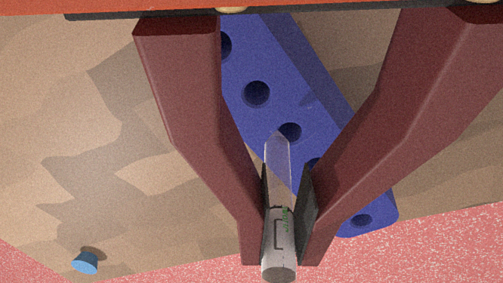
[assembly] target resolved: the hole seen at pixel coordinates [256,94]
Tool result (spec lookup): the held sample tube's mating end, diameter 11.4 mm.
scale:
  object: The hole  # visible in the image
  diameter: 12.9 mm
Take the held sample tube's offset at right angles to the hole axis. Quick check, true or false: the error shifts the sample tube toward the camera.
False
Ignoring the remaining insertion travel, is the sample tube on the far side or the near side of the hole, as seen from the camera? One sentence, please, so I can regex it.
It is on the far side.
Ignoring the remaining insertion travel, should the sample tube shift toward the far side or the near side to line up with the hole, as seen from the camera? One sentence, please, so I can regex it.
It should shift toward the near side.
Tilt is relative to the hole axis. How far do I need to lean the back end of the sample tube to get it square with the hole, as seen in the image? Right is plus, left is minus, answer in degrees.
-3°
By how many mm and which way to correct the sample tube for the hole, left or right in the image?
11.6 mm left
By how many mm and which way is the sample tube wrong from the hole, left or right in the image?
11.6 mm right
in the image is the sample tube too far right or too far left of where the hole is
too far right
